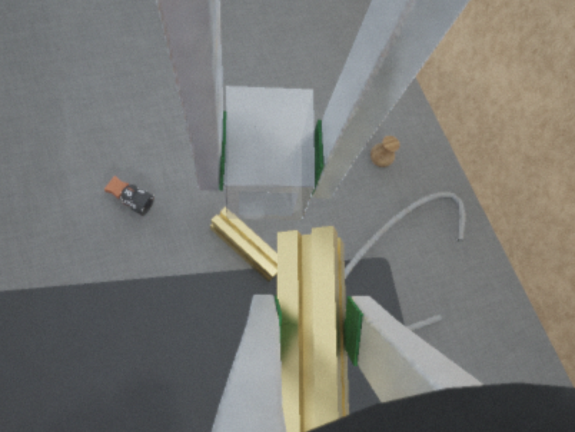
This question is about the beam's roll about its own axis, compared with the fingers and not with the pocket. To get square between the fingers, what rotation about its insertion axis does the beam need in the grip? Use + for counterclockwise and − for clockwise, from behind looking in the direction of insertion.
-24°
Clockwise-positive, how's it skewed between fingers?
-24°
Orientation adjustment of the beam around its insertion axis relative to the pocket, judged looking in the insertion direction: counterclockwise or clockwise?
clockwise
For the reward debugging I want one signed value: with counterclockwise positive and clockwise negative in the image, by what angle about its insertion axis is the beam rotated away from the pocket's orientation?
24°
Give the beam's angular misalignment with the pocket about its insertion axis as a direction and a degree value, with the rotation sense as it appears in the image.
anticlockwise 24 deg
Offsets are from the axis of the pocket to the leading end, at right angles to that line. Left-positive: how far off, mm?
-16.2 mm
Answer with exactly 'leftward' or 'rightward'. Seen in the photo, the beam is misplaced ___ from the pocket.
rightward
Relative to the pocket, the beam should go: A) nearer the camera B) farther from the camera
A
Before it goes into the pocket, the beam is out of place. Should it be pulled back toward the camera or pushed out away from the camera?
Pulled back
